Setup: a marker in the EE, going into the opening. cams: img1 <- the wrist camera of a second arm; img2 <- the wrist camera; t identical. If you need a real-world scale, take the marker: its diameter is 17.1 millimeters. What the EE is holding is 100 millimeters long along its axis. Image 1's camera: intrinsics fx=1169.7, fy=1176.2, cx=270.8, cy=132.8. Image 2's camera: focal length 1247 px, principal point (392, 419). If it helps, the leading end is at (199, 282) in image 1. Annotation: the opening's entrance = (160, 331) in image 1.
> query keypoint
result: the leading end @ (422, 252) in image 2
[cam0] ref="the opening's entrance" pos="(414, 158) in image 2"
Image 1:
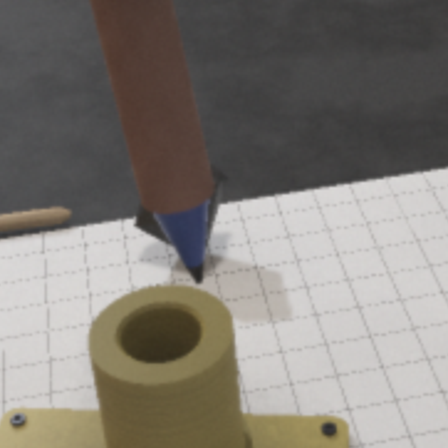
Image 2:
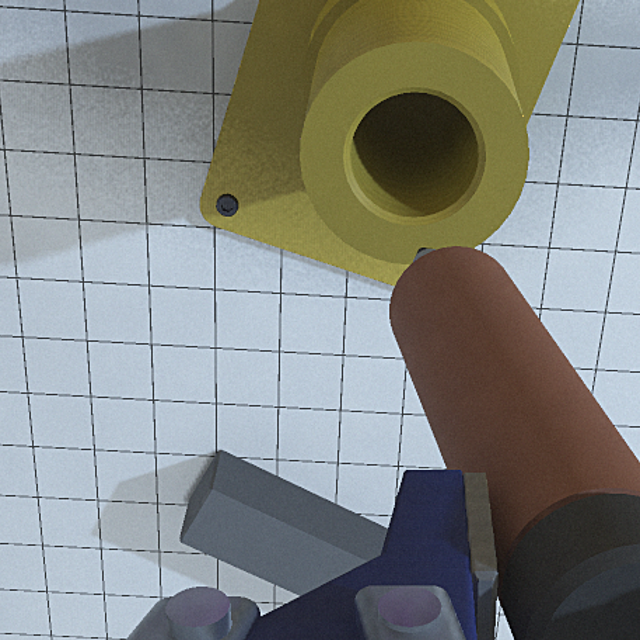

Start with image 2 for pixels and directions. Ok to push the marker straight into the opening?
No. Tilt the marker's back end 9° to the left and 5° further from the camera, pivoting on its leading end. Move the marker 10.7 mm nearer to the camera. Then guide it straight in.
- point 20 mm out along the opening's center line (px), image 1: (151, 265)
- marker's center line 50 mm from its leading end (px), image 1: (153, 90)
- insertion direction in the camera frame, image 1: [0.05, 0.84, 0.53]
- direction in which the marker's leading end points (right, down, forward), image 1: [0.18, 0.89, 0.42]
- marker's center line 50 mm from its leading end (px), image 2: (495, 388)
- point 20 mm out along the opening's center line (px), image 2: (416, 205)
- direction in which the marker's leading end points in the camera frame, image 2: [-0.14, -0.42, 0.89]
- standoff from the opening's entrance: 11.4 mm
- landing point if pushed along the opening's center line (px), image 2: (421, 224)
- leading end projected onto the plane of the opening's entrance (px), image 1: (203, 319)
